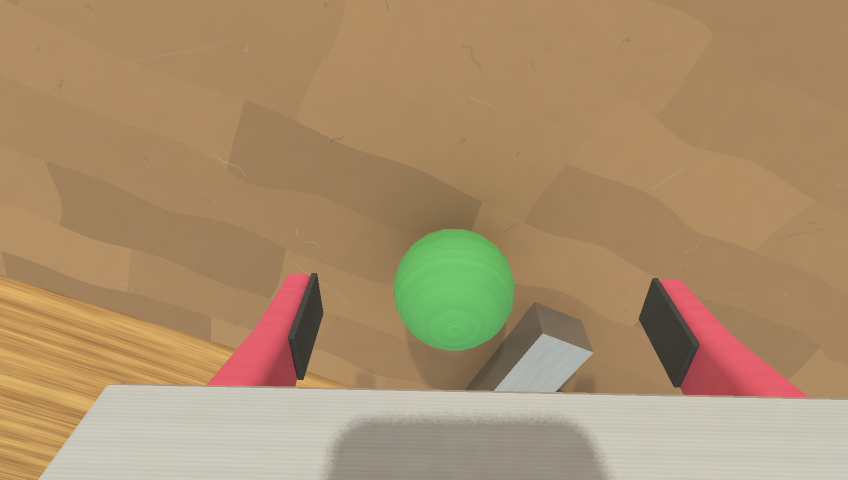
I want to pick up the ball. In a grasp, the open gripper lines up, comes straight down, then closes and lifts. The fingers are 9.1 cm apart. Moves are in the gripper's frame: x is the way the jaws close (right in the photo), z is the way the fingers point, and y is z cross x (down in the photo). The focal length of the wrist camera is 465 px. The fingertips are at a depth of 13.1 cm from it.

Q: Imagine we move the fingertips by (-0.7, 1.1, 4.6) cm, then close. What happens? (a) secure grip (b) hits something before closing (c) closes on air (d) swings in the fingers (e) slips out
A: a

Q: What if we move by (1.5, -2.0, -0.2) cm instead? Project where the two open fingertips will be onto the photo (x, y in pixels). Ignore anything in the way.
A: (369, 238) and (729, 243)
